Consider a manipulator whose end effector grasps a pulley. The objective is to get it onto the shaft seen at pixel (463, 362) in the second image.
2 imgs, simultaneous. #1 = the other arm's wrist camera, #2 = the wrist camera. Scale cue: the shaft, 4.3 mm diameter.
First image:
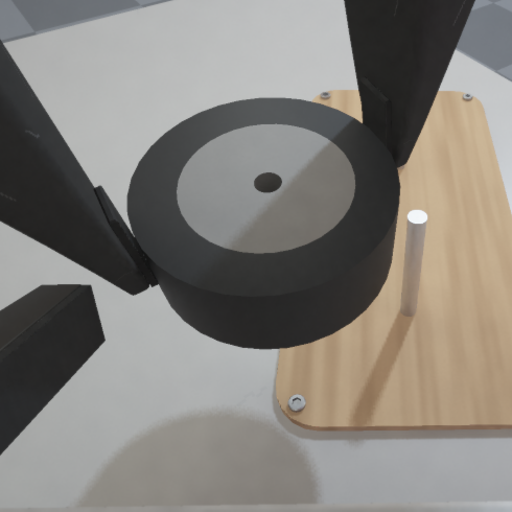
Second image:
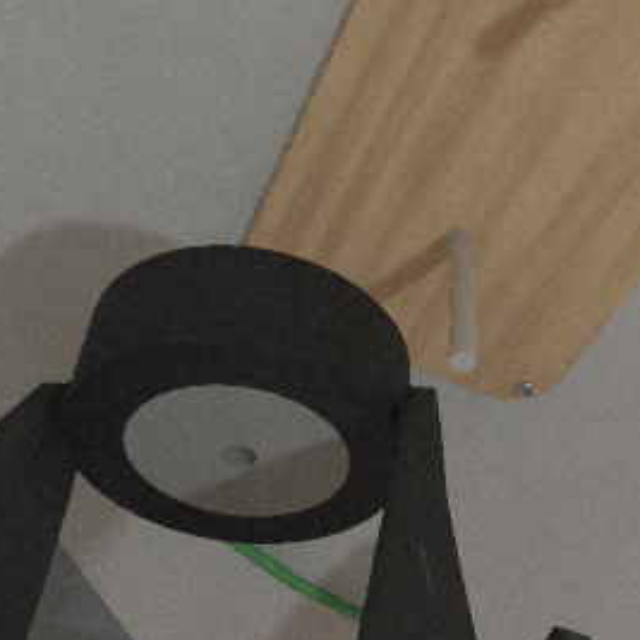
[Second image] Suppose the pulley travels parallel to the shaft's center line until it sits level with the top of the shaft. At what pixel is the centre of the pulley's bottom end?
(259, 346)
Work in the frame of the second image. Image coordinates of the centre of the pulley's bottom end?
(256, 358)
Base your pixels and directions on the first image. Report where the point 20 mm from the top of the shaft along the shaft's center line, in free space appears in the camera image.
(425, 141)
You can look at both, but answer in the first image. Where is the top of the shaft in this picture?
(417, 216)
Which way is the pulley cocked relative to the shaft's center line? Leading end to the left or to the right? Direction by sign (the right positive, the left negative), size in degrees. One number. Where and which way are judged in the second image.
0
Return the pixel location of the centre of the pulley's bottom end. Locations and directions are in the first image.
(278, 246)
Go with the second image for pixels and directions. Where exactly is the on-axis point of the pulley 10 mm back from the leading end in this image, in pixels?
(247, 410)
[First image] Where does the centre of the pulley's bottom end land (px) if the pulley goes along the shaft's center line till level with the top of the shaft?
(279, 255)
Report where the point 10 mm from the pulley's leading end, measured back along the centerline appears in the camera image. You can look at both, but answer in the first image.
(272, 213)
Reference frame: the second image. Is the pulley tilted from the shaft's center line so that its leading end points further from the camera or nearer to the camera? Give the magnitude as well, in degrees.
6° nearer
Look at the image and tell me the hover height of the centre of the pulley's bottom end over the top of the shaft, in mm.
3
